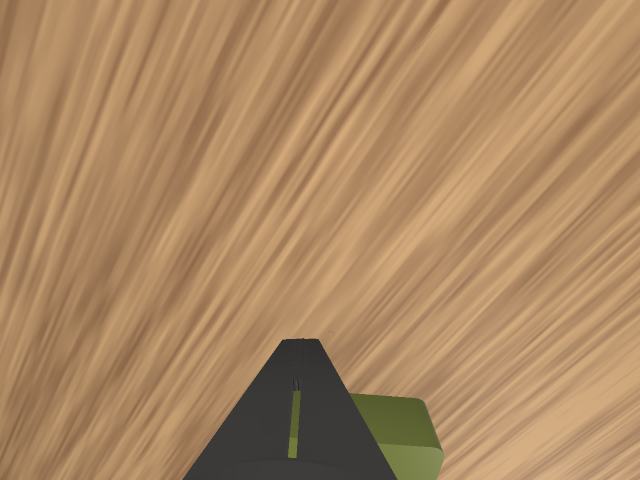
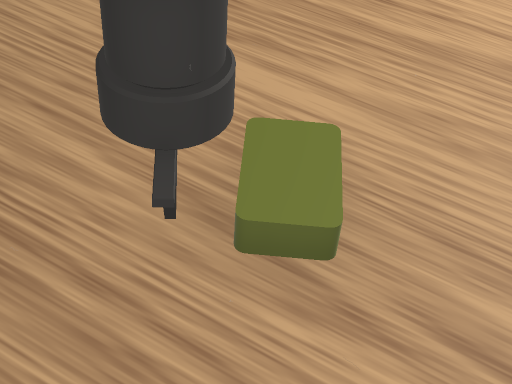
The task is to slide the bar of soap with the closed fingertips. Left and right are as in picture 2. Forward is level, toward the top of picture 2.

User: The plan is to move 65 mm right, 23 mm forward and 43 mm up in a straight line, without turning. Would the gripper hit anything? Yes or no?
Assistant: No
